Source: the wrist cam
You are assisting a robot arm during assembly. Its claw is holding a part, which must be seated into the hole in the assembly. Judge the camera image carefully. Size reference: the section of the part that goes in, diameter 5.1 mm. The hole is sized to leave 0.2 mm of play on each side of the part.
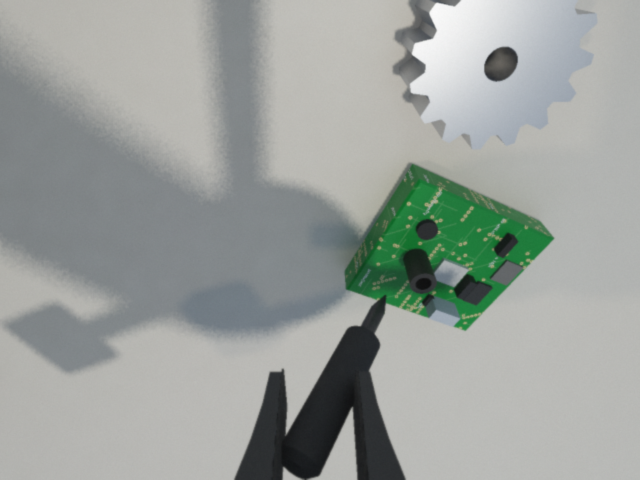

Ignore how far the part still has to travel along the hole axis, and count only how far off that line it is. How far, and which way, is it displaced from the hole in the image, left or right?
13.2 mm left
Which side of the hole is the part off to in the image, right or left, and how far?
Left, 13.2 mm
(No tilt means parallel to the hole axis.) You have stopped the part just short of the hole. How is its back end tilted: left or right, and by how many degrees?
Left, 26°
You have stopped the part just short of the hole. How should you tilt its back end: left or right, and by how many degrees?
Right, 26°
